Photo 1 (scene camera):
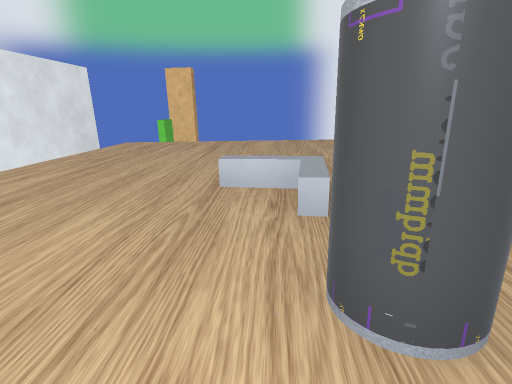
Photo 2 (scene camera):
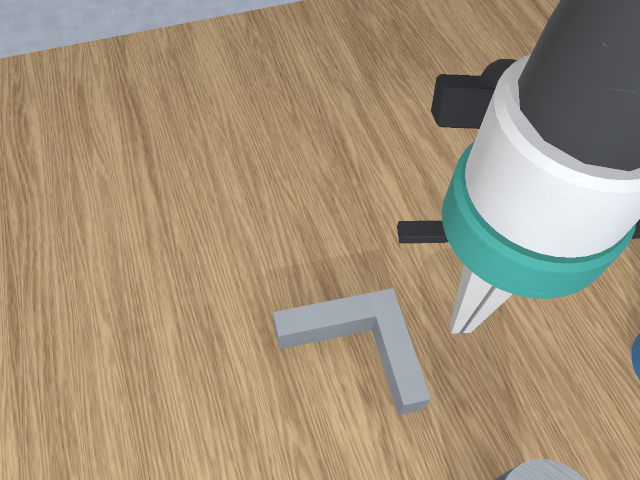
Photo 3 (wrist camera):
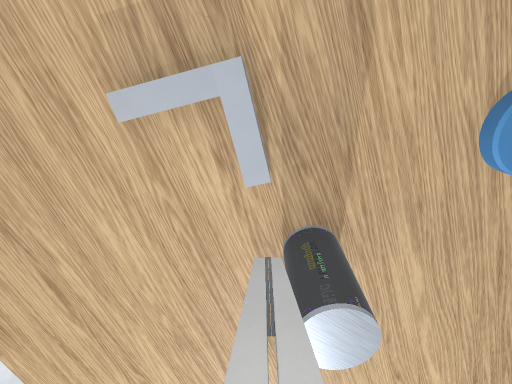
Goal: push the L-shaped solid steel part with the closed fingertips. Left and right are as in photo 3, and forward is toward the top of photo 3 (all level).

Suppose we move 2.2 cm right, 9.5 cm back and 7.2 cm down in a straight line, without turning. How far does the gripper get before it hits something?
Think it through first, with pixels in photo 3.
Path of the gripper's tip: [268, 262] to [289, 301]
Height above the table: 16.5 cm to 9.3 cm
After 11.1 cm, a finger hits the can at [302, 325].
Answer: About 11.1 cm
